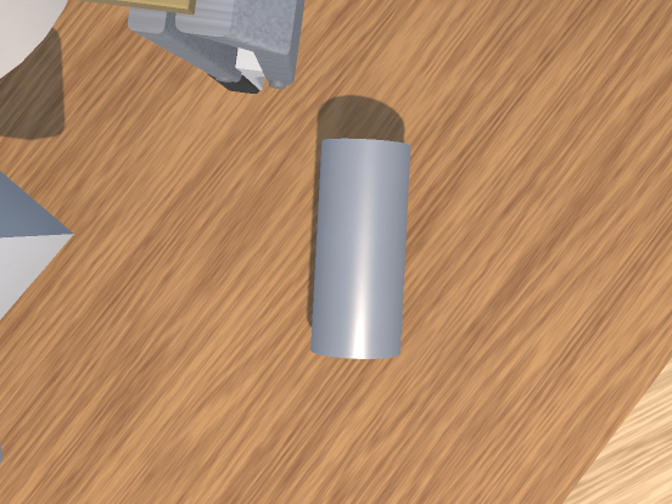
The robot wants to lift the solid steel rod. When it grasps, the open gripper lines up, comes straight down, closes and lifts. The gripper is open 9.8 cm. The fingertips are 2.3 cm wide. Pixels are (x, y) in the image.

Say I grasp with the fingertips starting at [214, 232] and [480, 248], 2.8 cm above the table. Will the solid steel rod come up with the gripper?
No
